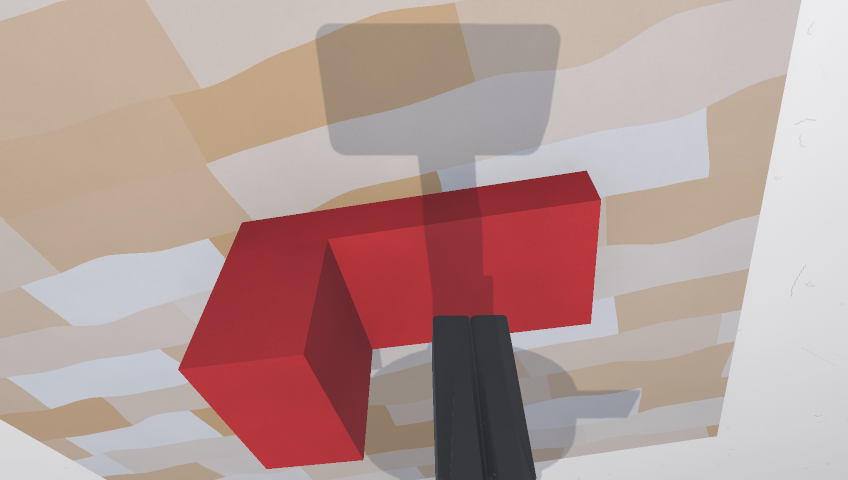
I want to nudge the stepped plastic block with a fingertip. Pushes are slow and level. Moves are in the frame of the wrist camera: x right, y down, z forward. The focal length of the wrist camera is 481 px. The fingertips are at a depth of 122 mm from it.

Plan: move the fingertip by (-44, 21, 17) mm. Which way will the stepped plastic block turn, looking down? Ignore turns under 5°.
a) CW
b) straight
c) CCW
b
